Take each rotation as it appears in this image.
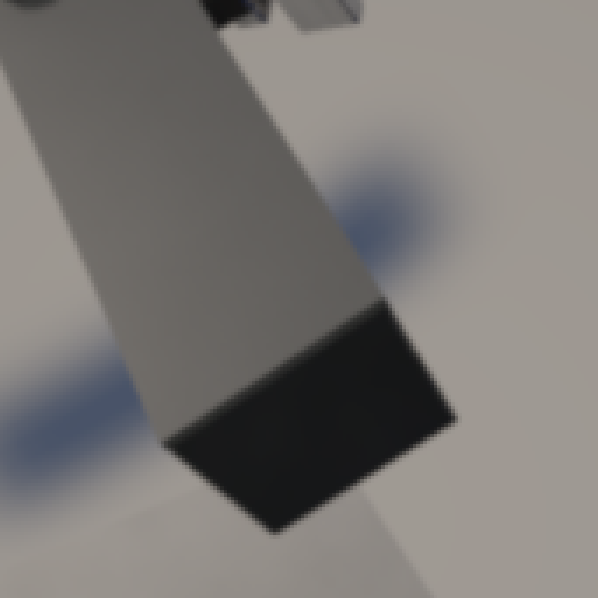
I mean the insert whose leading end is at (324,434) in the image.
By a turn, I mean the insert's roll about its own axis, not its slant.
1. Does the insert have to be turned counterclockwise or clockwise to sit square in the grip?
counterclockwise
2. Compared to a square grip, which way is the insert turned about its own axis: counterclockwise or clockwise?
clockwise
